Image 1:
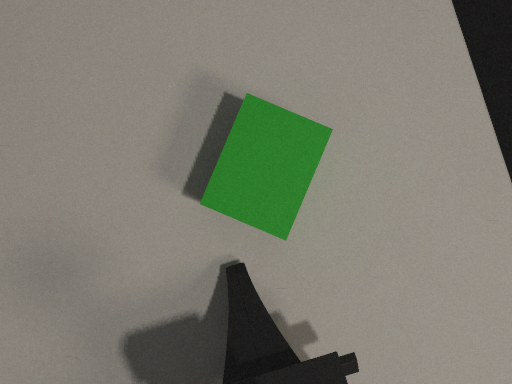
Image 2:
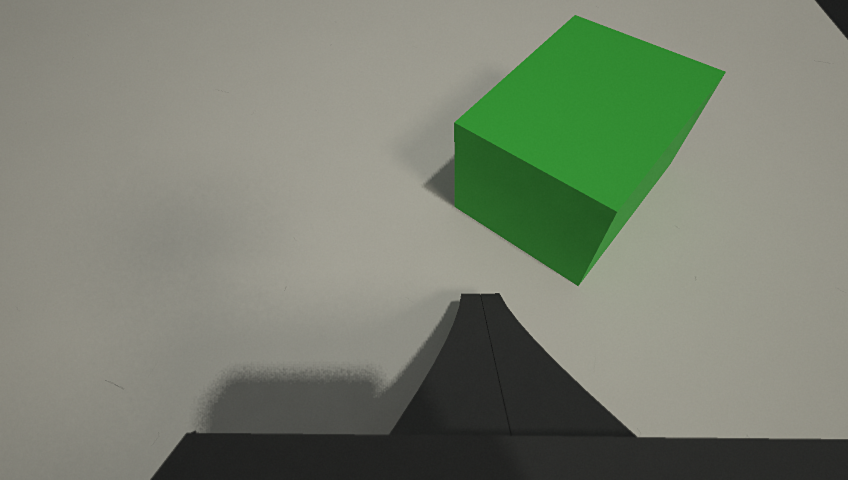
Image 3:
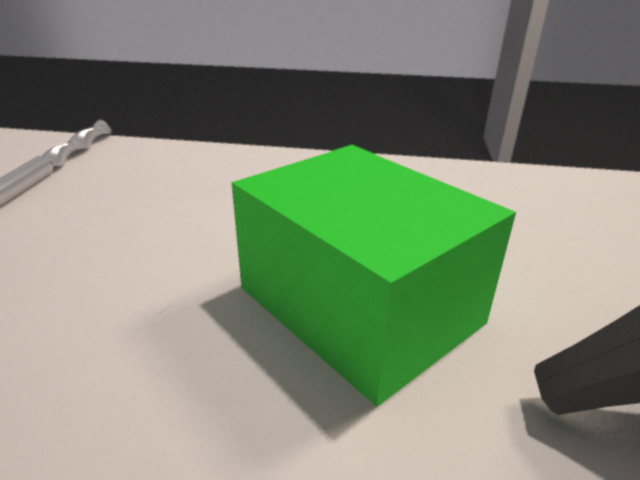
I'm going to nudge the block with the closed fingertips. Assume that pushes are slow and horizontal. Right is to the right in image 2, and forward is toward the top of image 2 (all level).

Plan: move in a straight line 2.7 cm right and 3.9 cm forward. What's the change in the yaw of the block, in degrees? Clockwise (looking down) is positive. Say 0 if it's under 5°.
0

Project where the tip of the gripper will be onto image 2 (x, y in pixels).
[542, 208]

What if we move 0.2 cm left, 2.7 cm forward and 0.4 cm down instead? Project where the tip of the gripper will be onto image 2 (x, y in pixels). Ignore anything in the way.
[470, 242]

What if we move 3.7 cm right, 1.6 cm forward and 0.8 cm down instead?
[574, 270]

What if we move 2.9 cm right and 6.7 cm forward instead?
[536, 157]

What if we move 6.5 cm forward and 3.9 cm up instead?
[472, 86]
